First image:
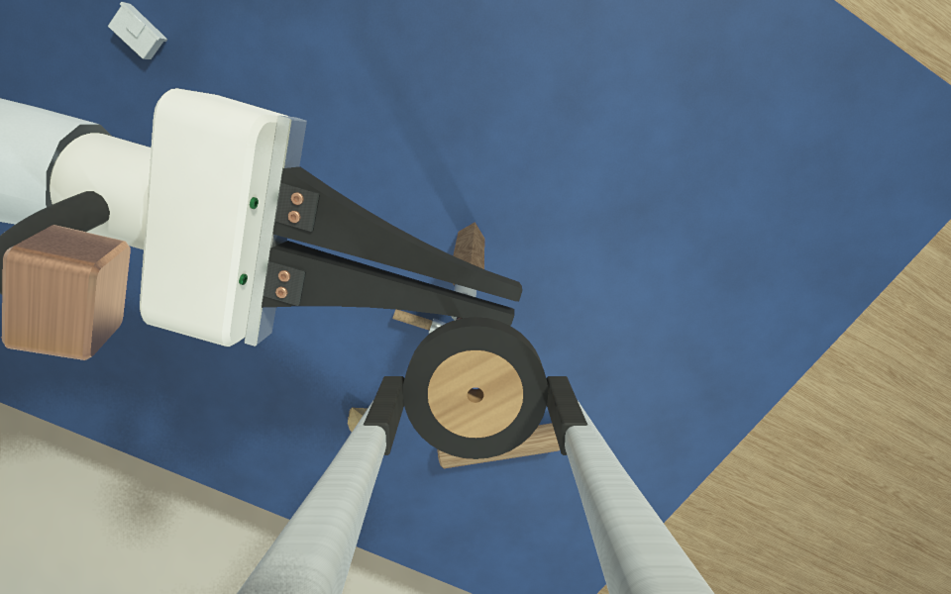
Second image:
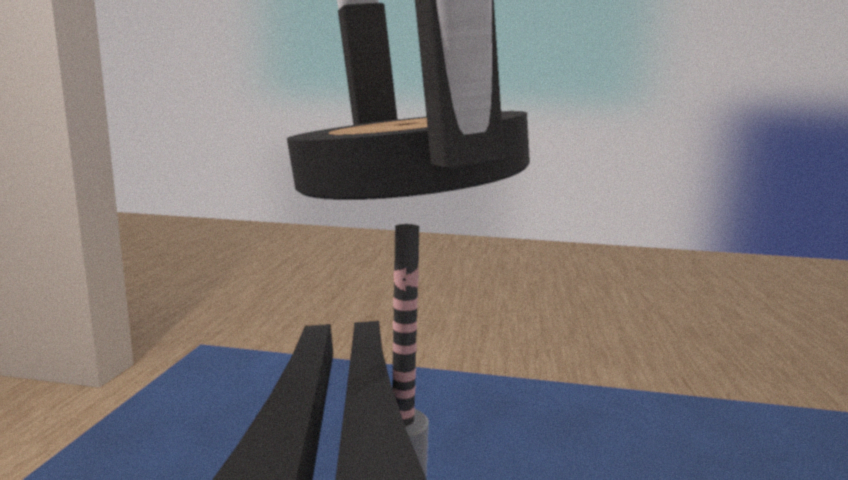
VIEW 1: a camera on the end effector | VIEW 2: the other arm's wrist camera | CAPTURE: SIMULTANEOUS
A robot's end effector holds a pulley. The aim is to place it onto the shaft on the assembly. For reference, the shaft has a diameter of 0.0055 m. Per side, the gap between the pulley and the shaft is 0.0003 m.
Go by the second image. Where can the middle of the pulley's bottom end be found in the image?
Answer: x=412, y=175
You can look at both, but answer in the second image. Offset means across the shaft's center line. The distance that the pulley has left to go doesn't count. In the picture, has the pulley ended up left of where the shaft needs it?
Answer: No
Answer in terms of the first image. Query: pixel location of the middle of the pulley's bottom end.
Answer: x=475, y=381
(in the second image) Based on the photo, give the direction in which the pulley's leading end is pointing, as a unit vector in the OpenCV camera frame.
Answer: [0.10, 0.96, 0.26]
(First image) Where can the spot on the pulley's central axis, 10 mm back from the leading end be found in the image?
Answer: x=475, y=393
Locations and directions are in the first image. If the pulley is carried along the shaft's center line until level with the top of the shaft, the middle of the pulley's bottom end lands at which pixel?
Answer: x=476, y=368
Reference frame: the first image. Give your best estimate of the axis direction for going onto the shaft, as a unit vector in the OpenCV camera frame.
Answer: [0.02, -0.38, 0.92]
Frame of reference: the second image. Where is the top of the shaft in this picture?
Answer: x=407, y=226
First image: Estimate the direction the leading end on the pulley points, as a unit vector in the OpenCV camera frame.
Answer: [0.00, -0.25, 0.97]
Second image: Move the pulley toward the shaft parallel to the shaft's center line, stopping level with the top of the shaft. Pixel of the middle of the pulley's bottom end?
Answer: x=411, y=218
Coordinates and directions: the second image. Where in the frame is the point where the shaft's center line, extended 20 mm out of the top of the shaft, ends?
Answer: x=409, y=133
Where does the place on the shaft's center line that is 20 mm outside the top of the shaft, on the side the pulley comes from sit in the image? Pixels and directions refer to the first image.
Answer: x=454, y=387
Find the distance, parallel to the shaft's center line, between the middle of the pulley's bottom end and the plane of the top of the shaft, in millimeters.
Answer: 10 mm
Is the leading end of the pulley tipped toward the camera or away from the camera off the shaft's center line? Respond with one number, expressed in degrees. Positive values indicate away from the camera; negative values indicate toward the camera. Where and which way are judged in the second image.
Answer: 1
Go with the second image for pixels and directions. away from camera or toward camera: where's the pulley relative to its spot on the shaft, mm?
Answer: away from camera, 8 mm
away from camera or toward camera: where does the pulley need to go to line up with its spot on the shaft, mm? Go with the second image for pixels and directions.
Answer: toward camera, 8 mm
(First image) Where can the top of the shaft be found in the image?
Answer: x=457, y=360
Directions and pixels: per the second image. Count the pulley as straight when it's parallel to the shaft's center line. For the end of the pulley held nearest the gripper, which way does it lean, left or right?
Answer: left
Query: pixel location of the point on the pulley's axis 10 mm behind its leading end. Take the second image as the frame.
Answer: x=407, y=131
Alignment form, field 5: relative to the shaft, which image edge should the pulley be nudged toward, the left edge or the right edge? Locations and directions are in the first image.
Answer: Left edge
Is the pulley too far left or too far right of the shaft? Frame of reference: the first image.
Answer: right
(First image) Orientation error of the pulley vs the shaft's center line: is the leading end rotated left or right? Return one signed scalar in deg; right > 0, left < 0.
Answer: -1
